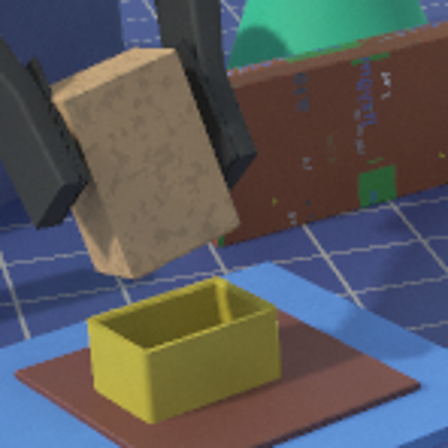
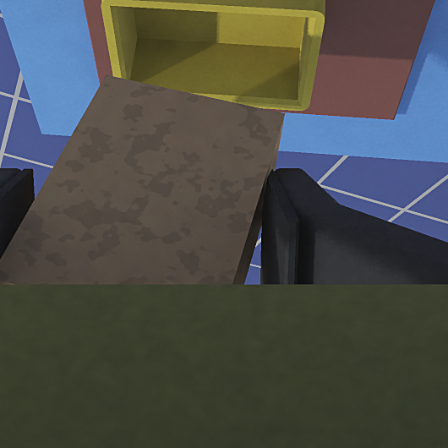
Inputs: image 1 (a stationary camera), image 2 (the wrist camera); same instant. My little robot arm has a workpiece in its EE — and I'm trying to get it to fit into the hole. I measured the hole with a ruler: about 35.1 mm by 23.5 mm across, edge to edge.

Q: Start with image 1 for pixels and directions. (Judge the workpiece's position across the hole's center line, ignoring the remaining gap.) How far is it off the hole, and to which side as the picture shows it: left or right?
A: 1.6 mm to the left
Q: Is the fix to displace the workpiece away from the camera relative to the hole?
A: Yes
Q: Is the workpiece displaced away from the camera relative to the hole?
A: No
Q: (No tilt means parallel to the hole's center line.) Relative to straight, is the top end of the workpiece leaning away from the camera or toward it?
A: It leans 6 degrees away from the camera.
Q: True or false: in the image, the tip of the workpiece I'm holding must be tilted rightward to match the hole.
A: False
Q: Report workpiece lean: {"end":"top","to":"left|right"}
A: {"end":"top","to":"left"}
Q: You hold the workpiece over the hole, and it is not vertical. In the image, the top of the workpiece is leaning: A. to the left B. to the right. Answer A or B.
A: A
